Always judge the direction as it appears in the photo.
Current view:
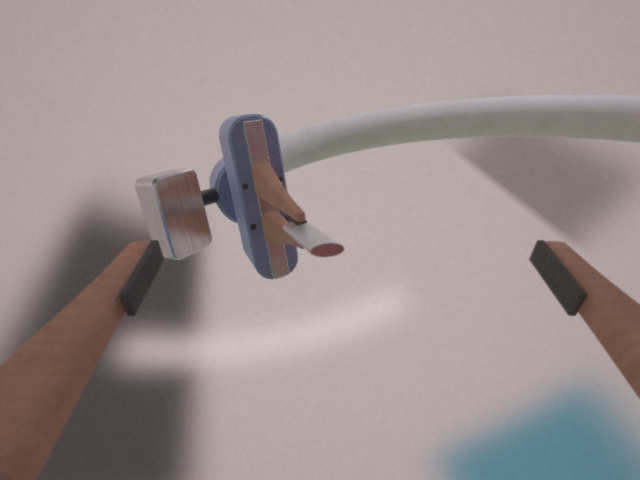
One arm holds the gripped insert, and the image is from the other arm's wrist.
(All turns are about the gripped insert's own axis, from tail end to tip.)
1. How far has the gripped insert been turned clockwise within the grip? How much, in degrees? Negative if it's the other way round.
11
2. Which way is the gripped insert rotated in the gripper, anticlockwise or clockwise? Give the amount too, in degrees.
clockwise, 11 deg
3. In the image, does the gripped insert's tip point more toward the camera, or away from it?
toward
